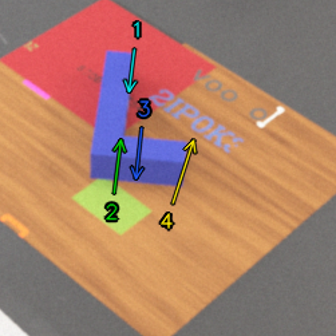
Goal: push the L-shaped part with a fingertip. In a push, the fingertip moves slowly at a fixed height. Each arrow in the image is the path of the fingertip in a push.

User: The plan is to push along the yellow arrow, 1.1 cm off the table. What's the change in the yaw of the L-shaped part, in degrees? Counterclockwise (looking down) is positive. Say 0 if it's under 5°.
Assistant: 34

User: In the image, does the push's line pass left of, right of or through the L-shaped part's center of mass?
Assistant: Right of it

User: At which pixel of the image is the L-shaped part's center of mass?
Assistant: (123, 126)

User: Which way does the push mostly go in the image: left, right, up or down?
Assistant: up

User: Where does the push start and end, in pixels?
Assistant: From (172, 203) to (193, 140)
